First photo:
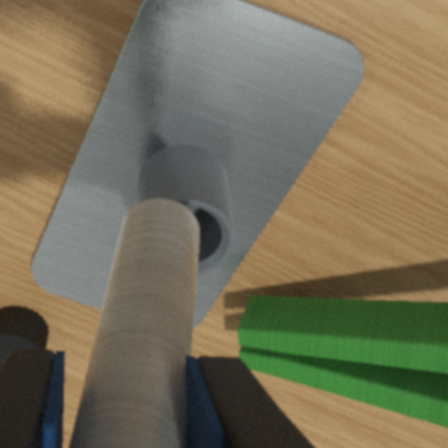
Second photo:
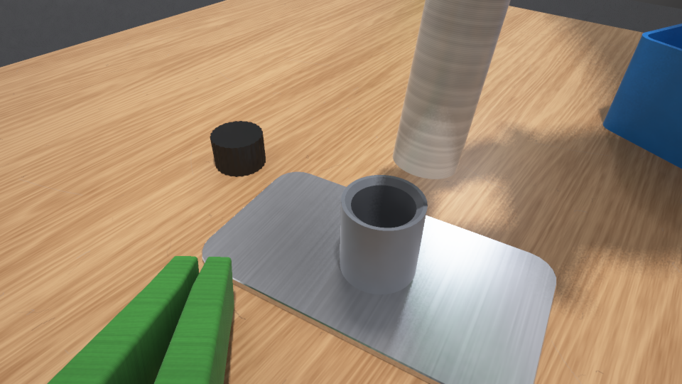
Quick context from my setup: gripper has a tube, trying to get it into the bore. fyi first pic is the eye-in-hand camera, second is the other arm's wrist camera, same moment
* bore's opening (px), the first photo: [184, 240]
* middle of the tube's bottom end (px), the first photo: [160, 232]
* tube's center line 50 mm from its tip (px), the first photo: [141, 354]
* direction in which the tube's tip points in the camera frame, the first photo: [0.21, -0.53, 0.82]
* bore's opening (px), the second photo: [384, 200]
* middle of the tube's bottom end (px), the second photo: [424, 160]
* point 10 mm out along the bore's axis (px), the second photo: [386, 176]
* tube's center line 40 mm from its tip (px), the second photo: [458, 33]
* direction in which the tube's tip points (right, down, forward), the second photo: [-0.11, 0.81, 0.57]
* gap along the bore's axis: 12.1 mm
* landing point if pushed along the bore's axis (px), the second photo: [419, 190]
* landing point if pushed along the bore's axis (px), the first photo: [160, 206]

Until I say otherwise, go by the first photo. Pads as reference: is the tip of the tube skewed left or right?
right

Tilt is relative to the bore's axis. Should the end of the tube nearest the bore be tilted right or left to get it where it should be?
left

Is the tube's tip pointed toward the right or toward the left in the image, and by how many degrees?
Toward the right, 4.1°

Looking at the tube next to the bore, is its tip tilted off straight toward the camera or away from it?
Its tip is tilted off away from the camera.

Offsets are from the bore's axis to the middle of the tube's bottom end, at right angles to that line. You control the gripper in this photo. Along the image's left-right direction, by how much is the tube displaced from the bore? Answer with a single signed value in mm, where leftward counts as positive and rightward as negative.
+6.5 mm

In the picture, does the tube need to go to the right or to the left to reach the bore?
It needs to go to the right.

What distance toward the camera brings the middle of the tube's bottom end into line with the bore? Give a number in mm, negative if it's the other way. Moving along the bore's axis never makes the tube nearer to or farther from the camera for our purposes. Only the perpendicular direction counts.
-12.0

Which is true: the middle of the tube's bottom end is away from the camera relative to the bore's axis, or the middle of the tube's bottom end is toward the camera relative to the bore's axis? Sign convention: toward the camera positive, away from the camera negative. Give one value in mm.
12.0

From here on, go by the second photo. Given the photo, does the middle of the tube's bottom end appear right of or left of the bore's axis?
right
